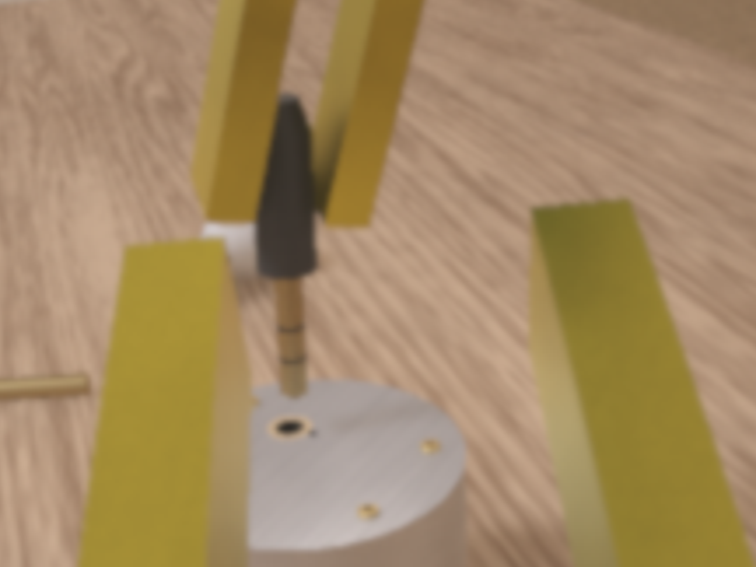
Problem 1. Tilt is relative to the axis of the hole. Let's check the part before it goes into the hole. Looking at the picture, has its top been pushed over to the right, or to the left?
Right
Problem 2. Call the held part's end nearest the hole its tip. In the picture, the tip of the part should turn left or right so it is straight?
right
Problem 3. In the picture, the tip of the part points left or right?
left
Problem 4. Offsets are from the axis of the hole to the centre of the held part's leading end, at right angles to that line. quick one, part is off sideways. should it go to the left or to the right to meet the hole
to the left
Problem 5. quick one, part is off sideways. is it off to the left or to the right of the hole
to the right
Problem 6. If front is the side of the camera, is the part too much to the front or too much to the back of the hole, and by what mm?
Too much to the front, 4 mm.
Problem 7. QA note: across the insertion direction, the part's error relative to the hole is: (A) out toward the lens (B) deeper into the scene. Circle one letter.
A
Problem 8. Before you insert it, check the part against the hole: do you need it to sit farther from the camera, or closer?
Farther
